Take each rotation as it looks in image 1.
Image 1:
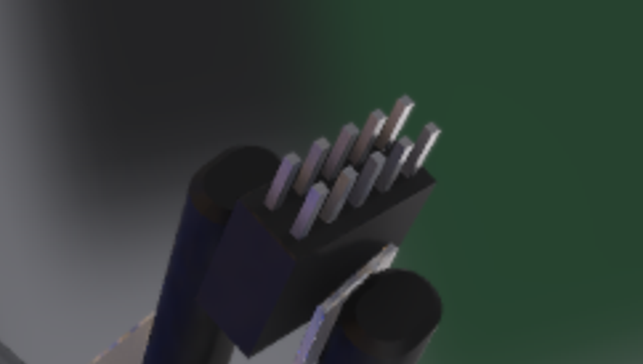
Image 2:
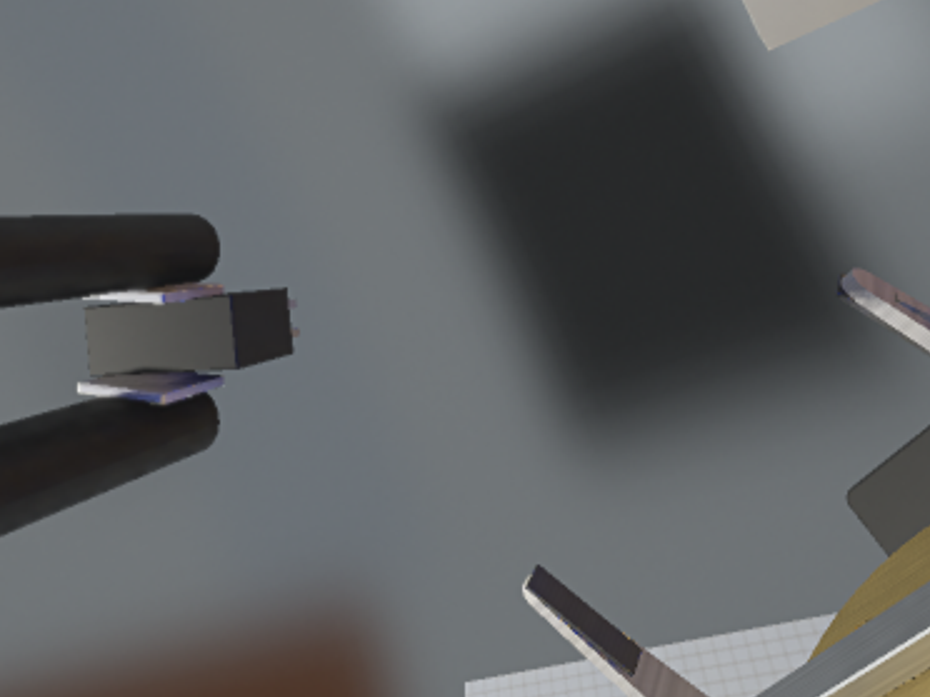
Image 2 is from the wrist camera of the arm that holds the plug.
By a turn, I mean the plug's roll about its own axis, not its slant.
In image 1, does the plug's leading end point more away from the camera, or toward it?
Toward

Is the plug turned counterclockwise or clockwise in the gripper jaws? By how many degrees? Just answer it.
7 degrees clockwise
